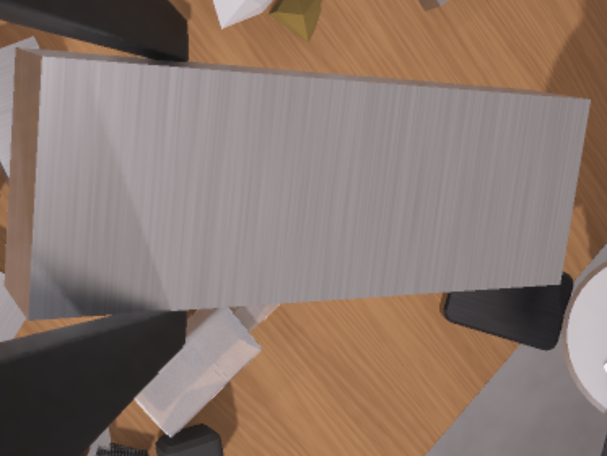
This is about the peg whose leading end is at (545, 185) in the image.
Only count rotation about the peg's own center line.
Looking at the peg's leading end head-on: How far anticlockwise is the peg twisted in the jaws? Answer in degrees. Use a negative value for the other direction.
11
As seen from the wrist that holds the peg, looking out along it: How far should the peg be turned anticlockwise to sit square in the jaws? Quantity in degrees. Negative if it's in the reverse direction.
11
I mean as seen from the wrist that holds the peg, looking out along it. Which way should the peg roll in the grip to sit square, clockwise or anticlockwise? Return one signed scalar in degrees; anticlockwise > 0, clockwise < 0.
11
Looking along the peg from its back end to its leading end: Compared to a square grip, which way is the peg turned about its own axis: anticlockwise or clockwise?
clockwise
